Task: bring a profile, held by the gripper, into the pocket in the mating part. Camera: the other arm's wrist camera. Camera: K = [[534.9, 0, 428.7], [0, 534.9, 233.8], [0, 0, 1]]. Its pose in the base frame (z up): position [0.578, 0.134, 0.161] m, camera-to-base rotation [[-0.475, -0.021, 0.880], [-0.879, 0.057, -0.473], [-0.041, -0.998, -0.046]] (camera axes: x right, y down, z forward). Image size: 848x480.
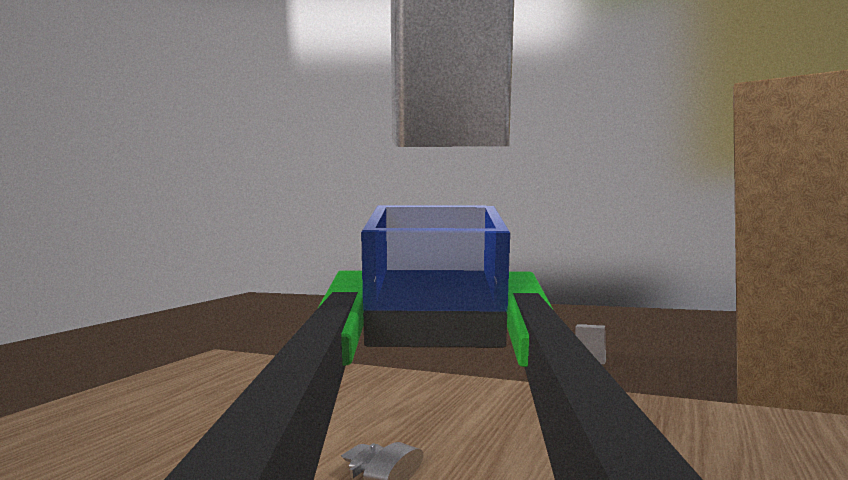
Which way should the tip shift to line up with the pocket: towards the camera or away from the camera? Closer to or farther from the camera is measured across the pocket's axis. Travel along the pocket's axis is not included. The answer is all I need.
towards
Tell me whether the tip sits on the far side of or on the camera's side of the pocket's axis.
far side
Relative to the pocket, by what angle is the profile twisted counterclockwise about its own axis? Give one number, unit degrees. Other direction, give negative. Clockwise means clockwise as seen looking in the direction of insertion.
7
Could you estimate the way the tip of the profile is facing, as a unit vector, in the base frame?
[0.18, -0.05, -0.98]
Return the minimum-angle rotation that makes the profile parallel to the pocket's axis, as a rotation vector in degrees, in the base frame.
[0, 0, 0]
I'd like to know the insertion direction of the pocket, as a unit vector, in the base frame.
[0.18, -0.05, -0.98]
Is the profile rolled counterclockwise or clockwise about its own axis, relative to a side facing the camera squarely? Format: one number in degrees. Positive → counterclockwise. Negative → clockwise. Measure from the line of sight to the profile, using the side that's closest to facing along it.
8
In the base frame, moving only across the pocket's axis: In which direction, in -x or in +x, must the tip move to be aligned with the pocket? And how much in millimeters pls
4.8 mm -x
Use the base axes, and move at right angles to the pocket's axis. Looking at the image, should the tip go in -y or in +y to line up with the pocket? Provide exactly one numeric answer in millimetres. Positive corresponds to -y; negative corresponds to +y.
-6.2
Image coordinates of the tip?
(446, 143)
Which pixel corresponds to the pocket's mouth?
(435, 216)
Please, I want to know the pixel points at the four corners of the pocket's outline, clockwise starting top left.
(386, 206), (485, 207), (496, 228), (375, 227)
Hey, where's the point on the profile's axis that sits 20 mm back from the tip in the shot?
(447, 70)
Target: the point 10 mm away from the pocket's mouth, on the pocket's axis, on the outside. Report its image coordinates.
(435, 181)
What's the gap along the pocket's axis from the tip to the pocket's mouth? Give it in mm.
19.9 mm
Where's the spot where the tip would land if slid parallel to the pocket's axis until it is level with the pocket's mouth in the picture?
(445, 211)
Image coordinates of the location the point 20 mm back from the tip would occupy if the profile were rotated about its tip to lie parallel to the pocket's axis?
(447, 70)
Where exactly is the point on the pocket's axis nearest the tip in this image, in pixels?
(436, 144)
